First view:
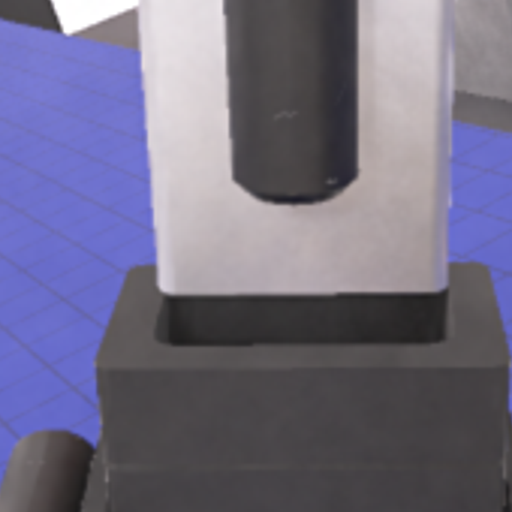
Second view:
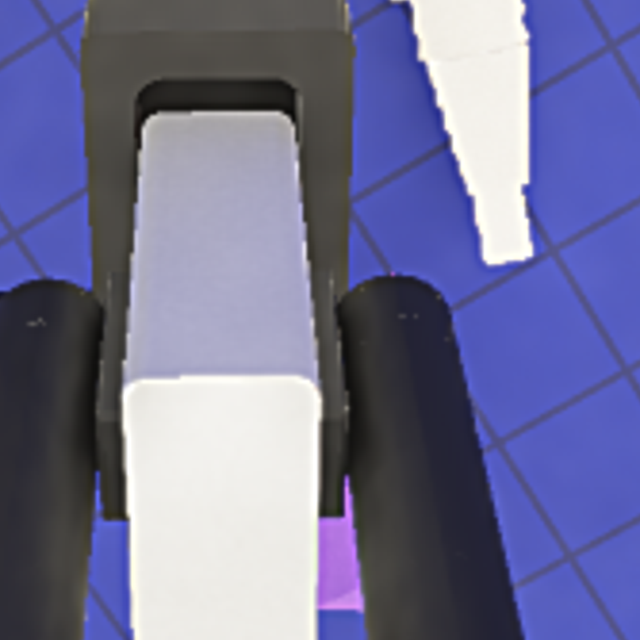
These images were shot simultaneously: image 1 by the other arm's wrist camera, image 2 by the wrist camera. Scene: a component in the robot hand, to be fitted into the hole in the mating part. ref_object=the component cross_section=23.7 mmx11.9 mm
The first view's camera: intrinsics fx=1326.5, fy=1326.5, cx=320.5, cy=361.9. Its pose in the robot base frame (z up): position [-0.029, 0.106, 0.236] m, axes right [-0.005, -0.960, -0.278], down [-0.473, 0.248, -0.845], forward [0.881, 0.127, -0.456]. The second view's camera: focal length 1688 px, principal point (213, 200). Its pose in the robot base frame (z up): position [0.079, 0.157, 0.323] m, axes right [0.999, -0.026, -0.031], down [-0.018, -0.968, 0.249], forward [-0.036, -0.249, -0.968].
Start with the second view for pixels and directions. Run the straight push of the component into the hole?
Yes. It's lined up and straight, so push it straight in.
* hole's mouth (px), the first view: (305, 310)
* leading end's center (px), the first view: (304, 266)
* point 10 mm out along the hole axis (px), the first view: (302, 201)
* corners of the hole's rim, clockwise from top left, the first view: (168, 281), (446, 278), (457, 344), (148, 346)
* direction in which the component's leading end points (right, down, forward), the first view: [0.02, 0.89, 0.45]
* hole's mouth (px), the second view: (219, 216)
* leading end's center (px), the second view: (219, 242)
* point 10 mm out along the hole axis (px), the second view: (220, 280)
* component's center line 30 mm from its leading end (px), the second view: (222, 479)
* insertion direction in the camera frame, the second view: [0.00, -0.49, 0.87]
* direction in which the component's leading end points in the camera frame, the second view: [0.00, -0.49, 0.87]
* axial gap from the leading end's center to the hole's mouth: 4.2 mm
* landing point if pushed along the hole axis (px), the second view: (219, 216)
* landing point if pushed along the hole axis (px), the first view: (305, 310)
